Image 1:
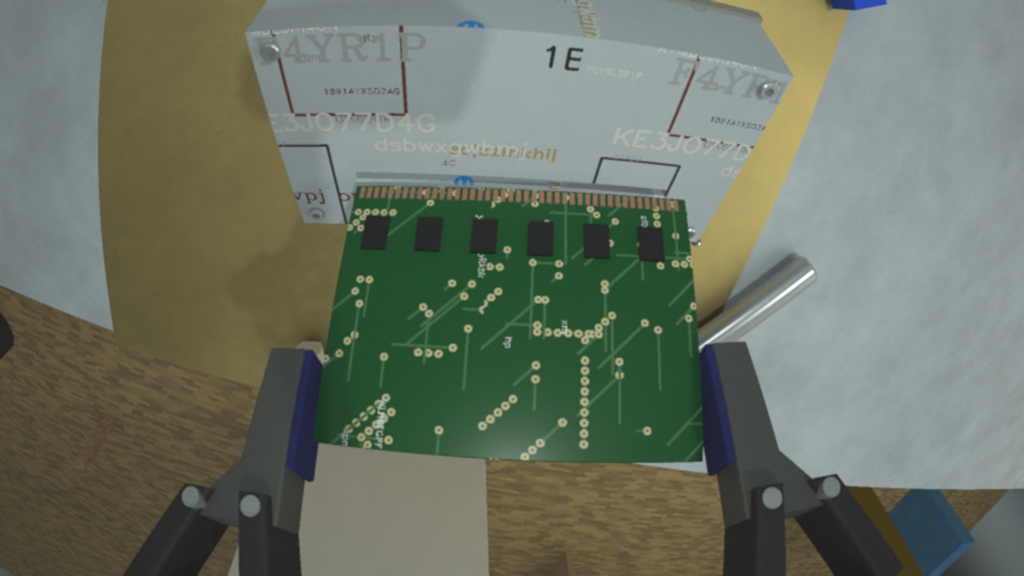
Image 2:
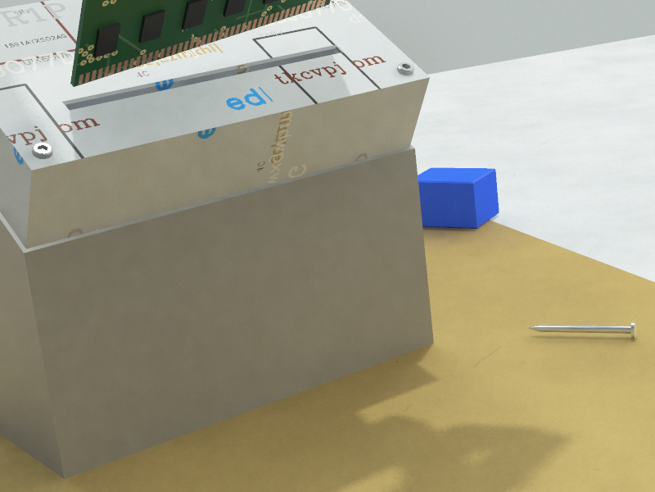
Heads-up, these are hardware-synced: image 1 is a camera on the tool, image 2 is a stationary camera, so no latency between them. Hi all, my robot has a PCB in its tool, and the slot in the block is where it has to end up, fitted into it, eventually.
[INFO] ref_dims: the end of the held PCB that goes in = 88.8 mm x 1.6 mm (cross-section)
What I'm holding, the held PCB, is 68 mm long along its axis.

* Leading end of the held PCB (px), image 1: x=520, y=190
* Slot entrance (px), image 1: x=515, y=182
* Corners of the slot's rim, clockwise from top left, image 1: x=359, y=173, x=664, y=191, x=661, y=197, x=360, y=180
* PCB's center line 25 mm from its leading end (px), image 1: x=516, y=277
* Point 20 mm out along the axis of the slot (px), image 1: x=515, y=240
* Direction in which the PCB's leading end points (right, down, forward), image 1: [0.05, -0.92, 0.38]
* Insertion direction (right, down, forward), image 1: [-0.01, -0.86, 0.51]
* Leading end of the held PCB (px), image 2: x=207, y=41
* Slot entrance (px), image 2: x=211, y=75
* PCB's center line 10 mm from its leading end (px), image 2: x=214, y=15
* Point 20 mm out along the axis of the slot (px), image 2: x=221, y=15
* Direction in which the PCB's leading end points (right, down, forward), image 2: [-0.24, 0.63, 0.74]
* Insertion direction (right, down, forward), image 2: [-0.19, 0.75, 0.64]
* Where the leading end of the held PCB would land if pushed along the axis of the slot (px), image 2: x=203, y=64
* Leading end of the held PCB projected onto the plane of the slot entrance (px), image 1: x=519, y=169
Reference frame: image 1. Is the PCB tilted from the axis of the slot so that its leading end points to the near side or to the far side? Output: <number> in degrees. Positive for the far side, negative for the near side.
-9
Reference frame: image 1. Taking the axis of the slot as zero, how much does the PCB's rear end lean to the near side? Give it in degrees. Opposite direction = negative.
-9
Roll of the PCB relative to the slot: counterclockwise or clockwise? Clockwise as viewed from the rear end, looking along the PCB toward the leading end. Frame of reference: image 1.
Counterclockwise
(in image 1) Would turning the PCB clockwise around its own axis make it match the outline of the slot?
Yes
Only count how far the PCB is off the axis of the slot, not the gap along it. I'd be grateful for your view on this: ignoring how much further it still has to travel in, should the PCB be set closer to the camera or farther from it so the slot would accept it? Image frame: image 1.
farther
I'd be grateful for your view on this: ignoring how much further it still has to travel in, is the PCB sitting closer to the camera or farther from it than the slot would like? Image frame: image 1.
closer
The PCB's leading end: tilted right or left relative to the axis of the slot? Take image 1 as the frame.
Right
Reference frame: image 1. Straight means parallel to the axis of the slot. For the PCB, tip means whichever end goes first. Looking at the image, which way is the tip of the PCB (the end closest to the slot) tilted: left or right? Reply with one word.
right
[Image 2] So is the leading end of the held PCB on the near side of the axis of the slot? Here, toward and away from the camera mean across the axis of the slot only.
No
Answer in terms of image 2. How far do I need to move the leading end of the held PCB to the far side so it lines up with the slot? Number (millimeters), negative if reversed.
-4.9
